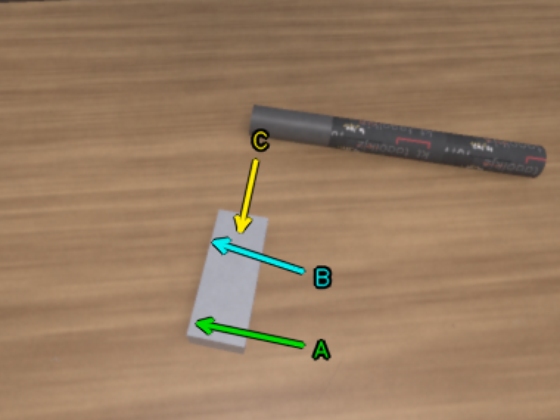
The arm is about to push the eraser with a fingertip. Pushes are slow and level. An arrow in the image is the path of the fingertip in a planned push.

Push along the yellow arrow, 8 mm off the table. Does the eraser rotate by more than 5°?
No.
